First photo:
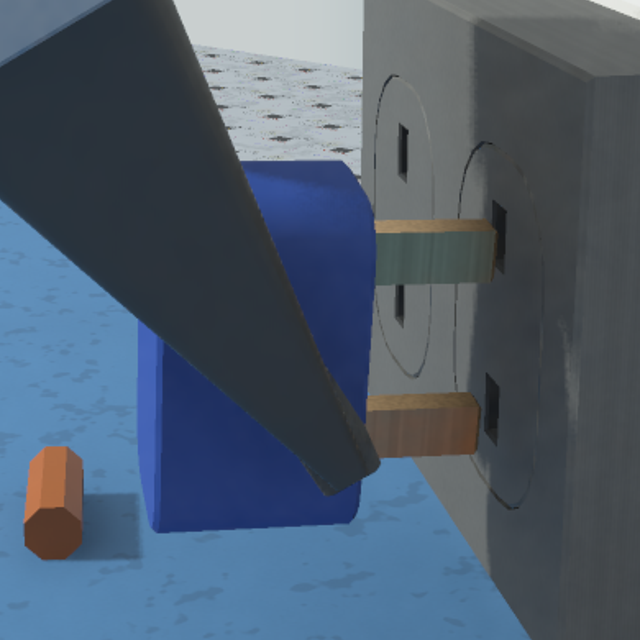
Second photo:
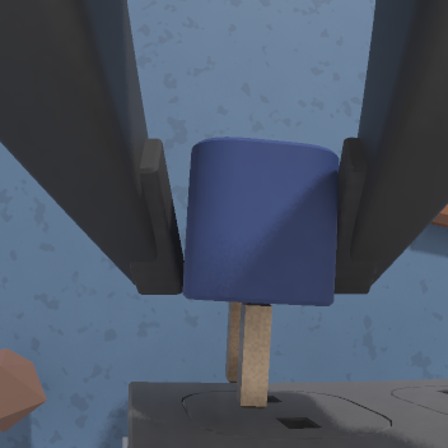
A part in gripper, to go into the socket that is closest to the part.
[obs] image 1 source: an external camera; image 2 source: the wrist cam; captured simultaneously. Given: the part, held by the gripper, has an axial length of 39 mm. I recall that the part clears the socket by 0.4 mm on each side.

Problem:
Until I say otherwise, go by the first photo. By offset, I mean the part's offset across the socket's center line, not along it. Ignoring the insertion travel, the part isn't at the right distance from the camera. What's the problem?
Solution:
It's too close to the camera.
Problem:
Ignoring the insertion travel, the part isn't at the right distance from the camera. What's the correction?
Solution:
Move it farther from the camera.
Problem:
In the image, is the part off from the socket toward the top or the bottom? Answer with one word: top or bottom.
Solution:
bottom
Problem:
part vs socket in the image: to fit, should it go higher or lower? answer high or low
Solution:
high
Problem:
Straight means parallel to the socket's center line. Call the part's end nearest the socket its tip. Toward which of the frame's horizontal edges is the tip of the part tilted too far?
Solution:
Toward the bottom edge
